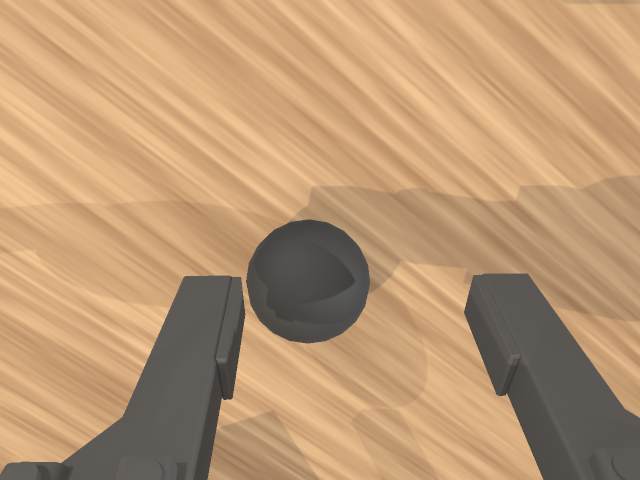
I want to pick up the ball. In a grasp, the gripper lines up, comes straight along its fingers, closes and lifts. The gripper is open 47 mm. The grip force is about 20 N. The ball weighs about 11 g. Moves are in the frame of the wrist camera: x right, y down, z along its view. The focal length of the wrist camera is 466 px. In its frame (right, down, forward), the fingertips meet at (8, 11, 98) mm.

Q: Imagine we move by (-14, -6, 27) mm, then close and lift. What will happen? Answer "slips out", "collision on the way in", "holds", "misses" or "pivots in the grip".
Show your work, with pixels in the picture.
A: Open fingertips: (209, 259) and (384, 258)
Their height above the table: 15 mm
Way in: clear.
The fingers overlap it by 20 mm from their tips.
Width at the pads: 32 mm
Once gripped, the pads press on it head-on.
Weight: about 11 g
Center of mass: (308, 281)
The pads can hold that.
Answer: holds

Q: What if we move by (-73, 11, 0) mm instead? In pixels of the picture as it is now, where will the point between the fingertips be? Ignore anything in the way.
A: (9, 348)

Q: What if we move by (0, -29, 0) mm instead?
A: (356, 156)

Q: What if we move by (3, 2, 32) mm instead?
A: (359, 287)

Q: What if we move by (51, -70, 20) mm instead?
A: (552, 5)

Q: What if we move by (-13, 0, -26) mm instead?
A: (287, 314)

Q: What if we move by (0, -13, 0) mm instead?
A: (355, 231)
